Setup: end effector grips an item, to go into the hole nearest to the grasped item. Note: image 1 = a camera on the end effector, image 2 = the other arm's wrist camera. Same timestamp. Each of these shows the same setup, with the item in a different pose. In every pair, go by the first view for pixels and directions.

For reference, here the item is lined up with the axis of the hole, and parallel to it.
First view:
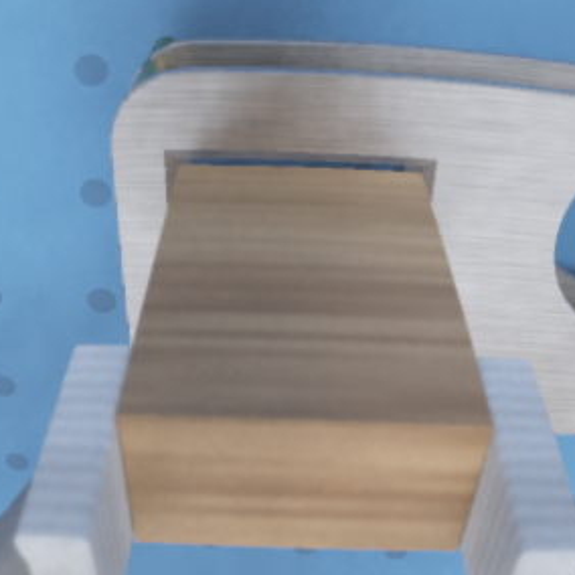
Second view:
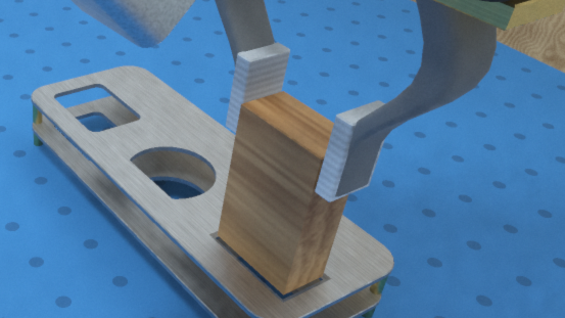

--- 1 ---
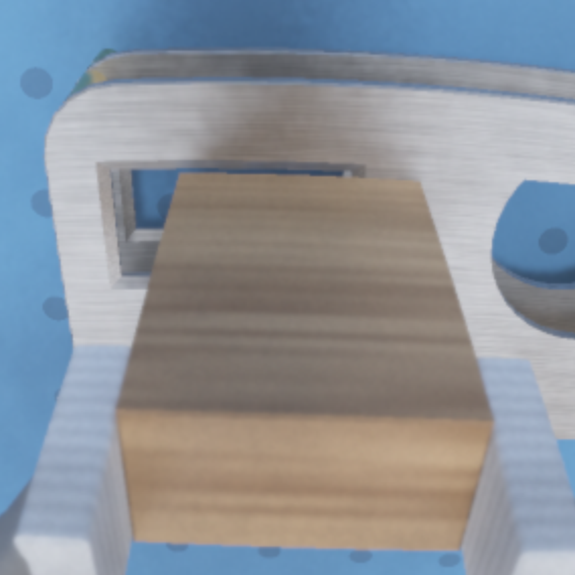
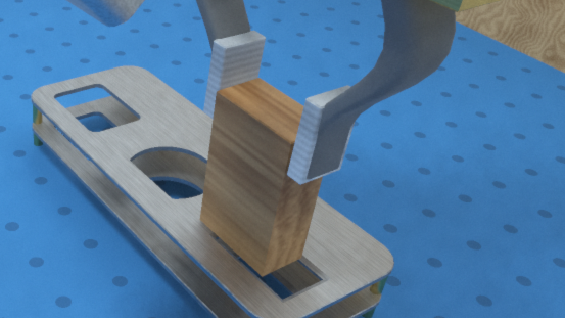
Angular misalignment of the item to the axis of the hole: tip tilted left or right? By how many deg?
0°

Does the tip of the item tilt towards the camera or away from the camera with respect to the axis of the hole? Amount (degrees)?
2° away

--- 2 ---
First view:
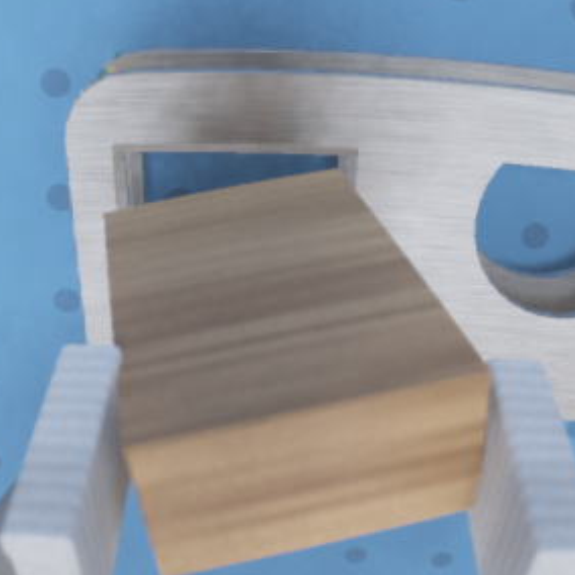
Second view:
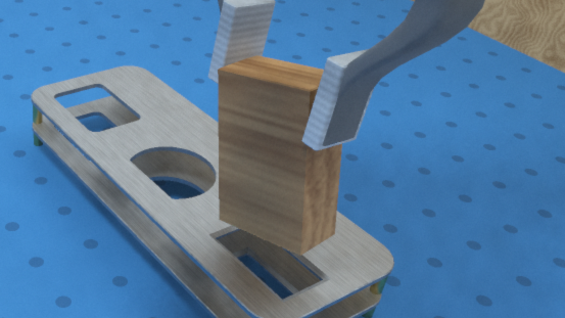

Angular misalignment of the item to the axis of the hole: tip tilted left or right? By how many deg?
12° left

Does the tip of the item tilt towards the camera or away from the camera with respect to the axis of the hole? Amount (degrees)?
2° away
